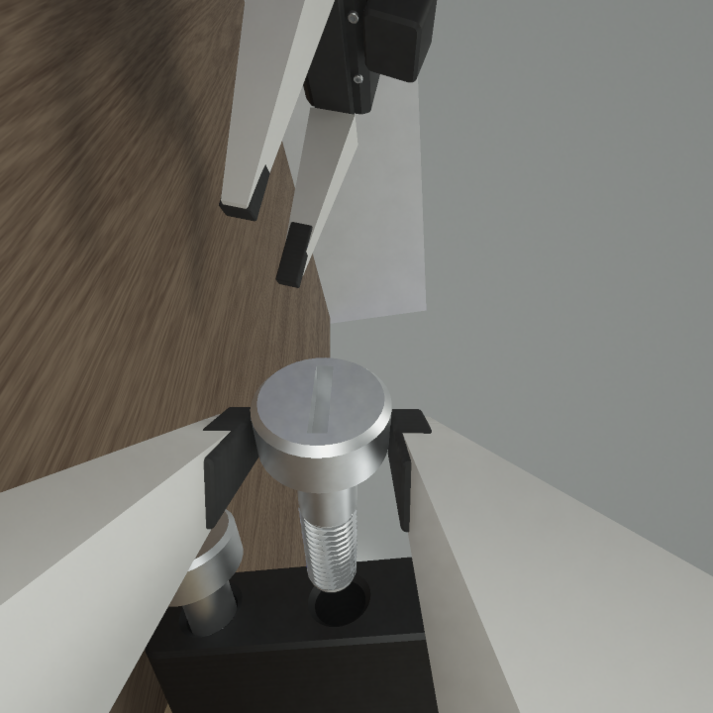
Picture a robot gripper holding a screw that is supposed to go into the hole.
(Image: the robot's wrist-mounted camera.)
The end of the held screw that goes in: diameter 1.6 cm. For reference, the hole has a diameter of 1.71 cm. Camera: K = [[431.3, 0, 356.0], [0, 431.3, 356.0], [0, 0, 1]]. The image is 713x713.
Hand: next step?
Swing the screw's back end 4.2° left and 19.7° farther from the camera, pivoting on its leading end. Then guide it straight in.

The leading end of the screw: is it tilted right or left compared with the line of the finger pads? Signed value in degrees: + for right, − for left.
0.0
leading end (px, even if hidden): [332, 568]
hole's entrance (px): [339, 597]
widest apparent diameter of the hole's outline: 53 px
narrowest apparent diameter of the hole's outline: 42 px
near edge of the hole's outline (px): [344, 619]
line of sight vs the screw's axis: 26.2°
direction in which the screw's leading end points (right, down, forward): [0.00, 0.79, 0.61]
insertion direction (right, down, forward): [0.15, 0.93, 0.33]
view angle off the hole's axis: 42.4°
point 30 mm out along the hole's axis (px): [323, 524]
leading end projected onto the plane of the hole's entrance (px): [338, 598]
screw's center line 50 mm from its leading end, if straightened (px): [302, 432]
